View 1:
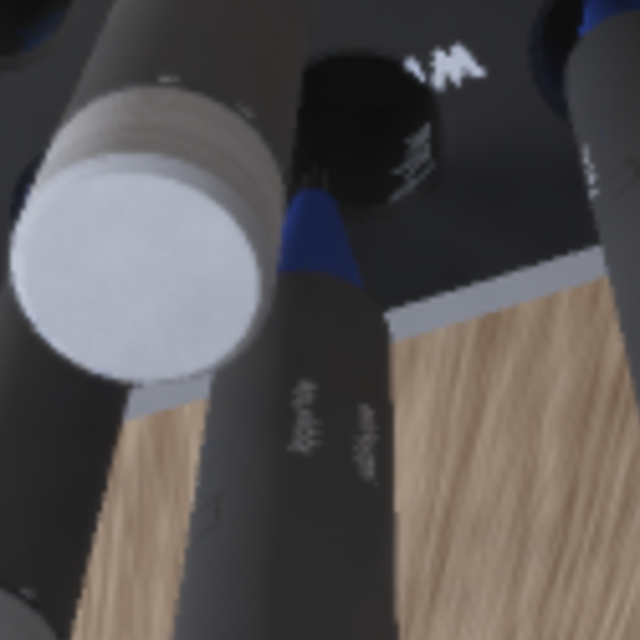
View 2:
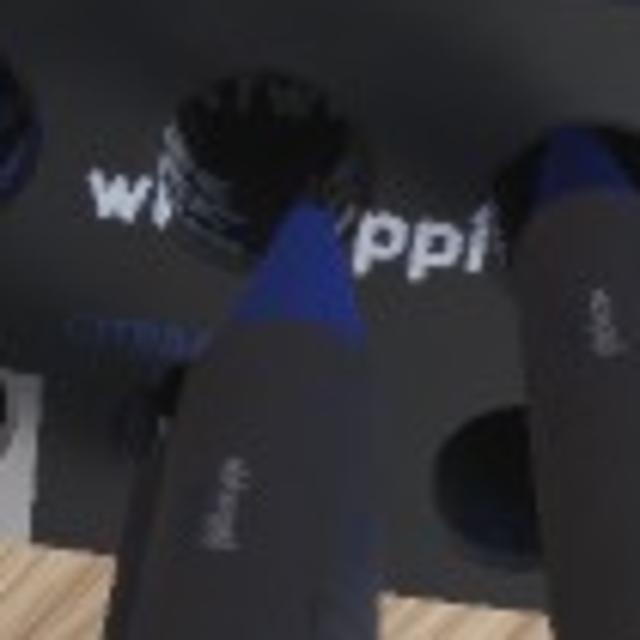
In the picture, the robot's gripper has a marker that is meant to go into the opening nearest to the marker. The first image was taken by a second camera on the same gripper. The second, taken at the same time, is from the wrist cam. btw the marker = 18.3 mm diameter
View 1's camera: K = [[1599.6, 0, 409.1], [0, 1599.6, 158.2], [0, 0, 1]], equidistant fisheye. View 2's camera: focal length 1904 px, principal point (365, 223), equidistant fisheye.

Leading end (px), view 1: (317, 171)
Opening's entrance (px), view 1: (358, 137)
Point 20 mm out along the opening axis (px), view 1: (354, 210)
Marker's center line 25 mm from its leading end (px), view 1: (310, 264)
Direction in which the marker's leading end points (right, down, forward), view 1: [-0.02, -0.42, 0.91]
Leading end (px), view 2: (315, 181)
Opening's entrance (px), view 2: (258, 174)
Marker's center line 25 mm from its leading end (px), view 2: (300, 300)
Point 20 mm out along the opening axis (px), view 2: (245, 262)
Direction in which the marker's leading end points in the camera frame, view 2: [0.04, -0.47, 0.88]
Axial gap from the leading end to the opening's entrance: 2.9 mm
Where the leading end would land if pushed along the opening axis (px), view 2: (316, 169)
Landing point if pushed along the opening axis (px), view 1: (318, 161)

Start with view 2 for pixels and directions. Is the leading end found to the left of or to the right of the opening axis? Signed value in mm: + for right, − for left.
+6.2

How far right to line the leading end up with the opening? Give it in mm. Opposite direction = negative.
-6.2
